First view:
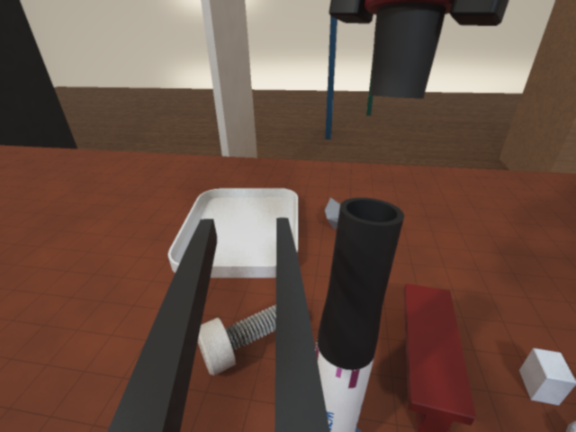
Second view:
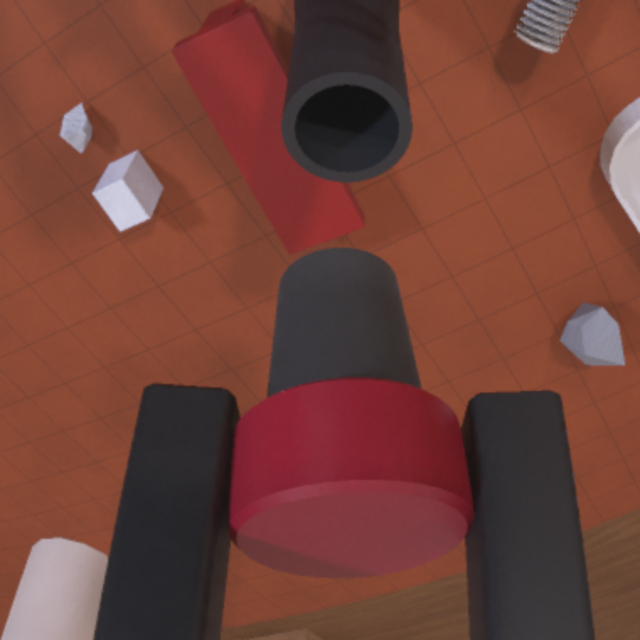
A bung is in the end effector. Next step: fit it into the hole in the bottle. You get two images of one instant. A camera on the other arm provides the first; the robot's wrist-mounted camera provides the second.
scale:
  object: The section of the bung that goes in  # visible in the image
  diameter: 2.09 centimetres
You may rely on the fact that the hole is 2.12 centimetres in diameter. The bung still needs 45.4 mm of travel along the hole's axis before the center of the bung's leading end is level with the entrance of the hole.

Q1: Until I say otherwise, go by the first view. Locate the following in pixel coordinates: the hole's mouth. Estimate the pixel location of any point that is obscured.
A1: (371, 210)
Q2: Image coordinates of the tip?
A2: (396, 96)
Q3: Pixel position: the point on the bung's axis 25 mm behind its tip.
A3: (409, 14)
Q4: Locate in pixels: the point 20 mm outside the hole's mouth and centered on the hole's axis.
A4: (380, 164)
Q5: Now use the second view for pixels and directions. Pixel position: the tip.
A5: (338, 289)
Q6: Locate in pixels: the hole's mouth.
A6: (346, 130)
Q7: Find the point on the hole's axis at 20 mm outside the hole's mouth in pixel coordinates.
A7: (346, 190)
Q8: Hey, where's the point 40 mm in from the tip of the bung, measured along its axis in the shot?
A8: (351, 531)
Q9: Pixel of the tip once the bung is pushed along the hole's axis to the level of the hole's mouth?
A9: (341, 128)
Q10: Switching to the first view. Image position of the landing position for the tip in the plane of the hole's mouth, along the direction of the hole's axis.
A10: (373, 211)
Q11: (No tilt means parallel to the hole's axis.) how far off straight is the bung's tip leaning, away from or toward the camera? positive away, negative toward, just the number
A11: -4°
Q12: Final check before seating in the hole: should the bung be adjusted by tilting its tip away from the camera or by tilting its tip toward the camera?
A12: It should be adjusted by tilting its tip 4° away from the camera.
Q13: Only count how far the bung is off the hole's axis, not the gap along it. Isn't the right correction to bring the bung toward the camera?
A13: No
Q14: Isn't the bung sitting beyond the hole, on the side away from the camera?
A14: No
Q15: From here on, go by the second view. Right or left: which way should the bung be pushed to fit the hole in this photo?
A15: It should be pushed to the right.
